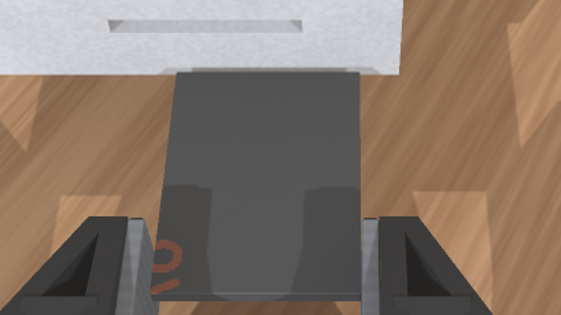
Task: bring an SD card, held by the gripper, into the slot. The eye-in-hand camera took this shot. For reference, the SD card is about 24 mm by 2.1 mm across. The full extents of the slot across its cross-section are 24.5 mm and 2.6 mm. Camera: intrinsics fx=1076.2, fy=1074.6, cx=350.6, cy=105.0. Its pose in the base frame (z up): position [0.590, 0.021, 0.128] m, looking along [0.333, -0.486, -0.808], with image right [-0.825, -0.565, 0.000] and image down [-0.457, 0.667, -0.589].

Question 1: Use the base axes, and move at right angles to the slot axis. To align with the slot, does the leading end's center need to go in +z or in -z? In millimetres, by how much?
7.6 mm +z

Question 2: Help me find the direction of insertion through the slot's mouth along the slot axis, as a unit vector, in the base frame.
[0.57, -0.83, 0.00]

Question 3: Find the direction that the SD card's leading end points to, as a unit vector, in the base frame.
[0.57, -0.83, 0.00]

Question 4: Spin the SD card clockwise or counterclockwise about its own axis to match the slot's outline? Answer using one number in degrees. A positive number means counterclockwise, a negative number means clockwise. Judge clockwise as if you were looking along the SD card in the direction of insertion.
0

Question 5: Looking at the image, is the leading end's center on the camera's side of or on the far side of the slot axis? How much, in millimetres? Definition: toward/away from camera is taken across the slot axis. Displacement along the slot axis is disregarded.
6.5 mm to the far side
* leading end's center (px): [268, 75]
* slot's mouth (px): [205, 26]
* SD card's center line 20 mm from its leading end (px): [261, 207]
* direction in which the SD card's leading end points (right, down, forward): [0.00, -0.81, 0.59]
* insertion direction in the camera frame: [0.00, -0.81, 0.59]
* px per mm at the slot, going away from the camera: 5.1
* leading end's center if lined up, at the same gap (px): [204, 38]
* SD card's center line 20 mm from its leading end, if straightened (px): [261, 207]
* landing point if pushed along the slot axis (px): [269, 63]
